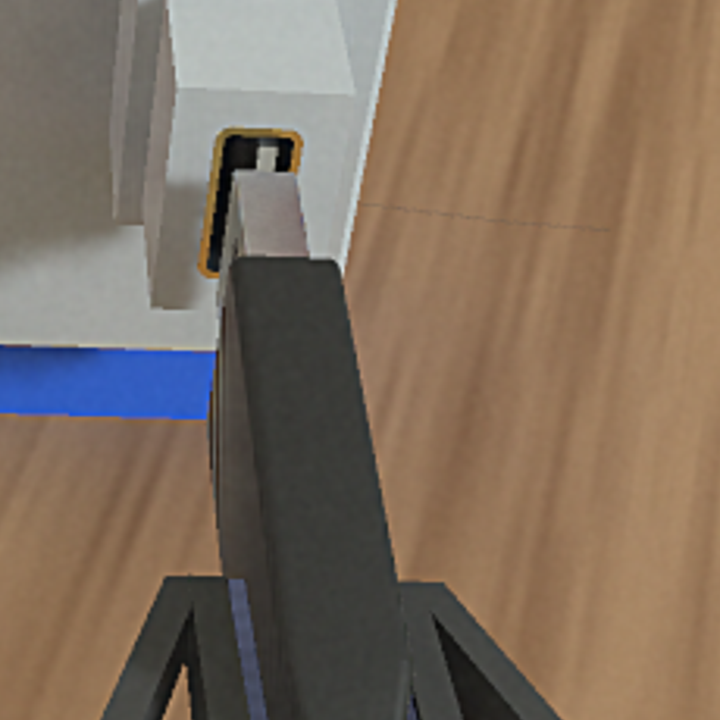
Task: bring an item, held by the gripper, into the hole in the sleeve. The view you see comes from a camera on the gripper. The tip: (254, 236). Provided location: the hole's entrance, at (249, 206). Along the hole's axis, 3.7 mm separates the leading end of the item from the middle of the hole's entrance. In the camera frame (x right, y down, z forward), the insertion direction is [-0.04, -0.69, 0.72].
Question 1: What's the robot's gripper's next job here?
It's lined up and straight, so slide it straight in.

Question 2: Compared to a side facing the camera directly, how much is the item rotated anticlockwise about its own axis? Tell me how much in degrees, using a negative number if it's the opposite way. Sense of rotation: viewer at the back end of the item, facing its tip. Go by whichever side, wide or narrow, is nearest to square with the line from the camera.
-14

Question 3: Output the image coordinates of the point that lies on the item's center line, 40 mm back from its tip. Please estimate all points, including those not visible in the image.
(314, 651)

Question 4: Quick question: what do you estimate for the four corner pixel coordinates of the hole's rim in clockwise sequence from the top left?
(224, 134), (295, 137), (272, 274), (205, 271)

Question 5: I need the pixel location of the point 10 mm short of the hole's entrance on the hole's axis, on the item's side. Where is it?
(261, 292)

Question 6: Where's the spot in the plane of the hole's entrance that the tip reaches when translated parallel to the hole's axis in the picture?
(250, 205)

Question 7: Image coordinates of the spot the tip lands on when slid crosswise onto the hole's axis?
(253, 236)
